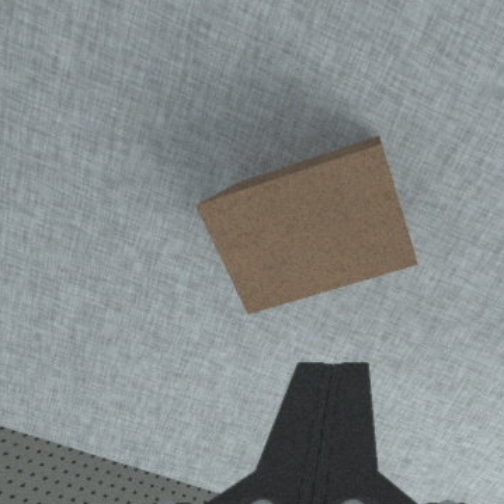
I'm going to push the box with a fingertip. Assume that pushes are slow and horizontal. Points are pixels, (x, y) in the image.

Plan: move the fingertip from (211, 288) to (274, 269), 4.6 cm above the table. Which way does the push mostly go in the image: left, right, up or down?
right

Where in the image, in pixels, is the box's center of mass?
(317, 219)

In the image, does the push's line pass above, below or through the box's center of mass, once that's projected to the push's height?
Below it

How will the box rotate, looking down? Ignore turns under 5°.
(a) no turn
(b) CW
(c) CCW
c
